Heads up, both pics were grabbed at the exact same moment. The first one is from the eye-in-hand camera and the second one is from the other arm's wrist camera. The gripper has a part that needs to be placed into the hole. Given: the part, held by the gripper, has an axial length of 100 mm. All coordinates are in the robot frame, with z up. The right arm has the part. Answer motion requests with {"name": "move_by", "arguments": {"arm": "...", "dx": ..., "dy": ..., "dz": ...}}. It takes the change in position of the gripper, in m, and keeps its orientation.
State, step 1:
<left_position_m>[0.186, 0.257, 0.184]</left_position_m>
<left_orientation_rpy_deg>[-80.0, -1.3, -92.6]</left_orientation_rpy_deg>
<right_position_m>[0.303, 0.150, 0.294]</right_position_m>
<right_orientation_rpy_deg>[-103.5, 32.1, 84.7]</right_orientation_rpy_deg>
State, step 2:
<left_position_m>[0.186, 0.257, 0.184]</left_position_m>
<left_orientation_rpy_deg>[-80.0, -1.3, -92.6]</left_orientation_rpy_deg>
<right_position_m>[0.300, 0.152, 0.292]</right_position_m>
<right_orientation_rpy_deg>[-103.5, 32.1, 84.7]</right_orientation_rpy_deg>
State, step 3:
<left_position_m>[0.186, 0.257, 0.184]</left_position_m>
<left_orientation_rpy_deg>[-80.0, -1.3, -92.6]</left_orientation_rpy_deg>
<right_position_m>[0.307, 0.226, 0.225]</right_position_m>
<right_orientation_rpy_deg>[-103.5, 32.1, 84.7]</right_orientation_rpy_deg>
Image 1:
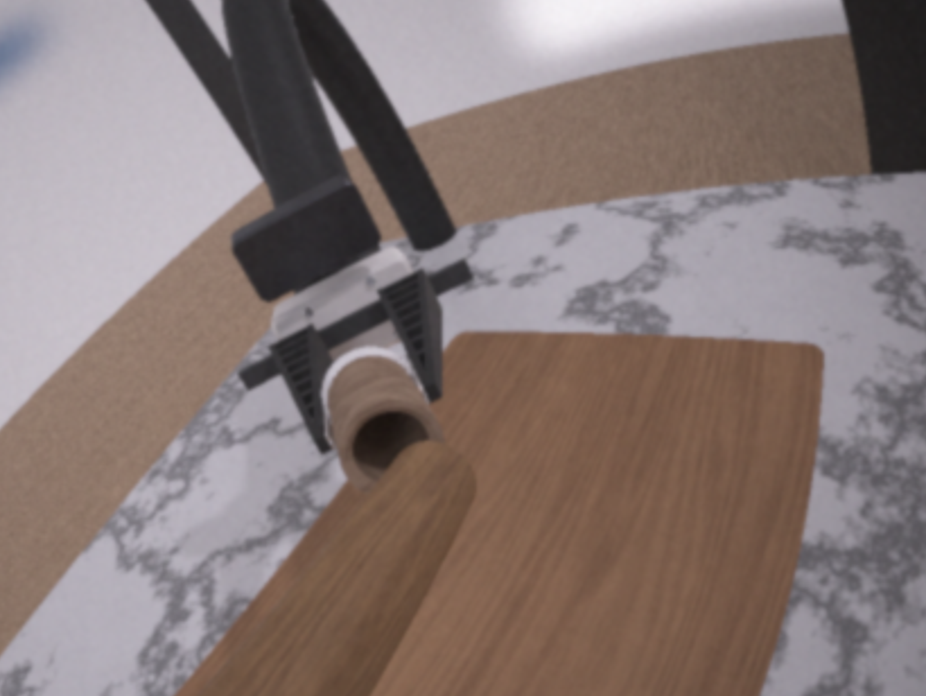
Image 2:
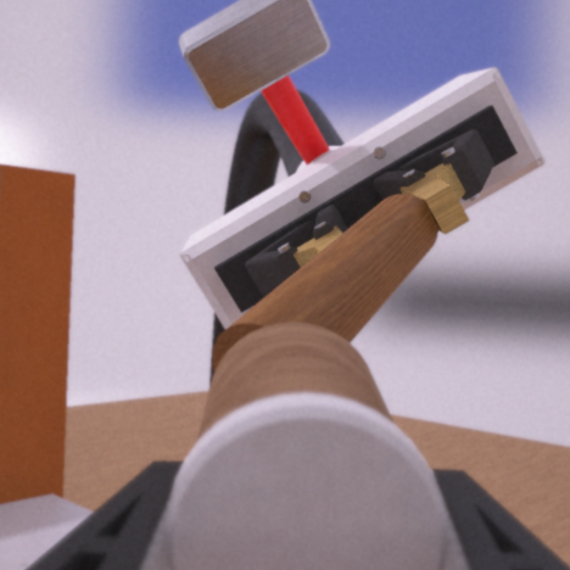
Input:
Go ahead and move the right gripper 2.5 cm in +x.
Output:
{"name": "move_by", "arguments": {"arm": "right", "dx": 0.025, "dy": 0.000, "dz": 0.000}}
